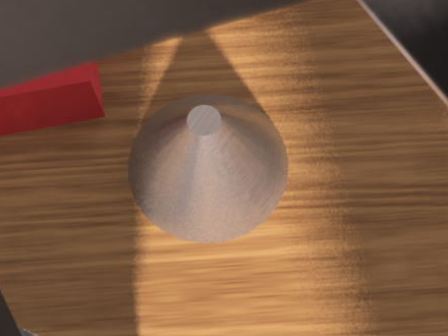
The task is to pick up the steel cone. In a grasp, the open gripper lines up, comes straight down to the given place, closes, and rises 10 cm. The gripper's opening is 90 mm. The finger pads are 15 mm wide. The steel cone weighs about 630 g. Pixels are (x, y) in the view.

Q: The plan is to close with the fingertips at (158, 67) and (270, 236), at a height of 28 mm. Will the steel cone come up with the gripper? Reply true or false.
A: false
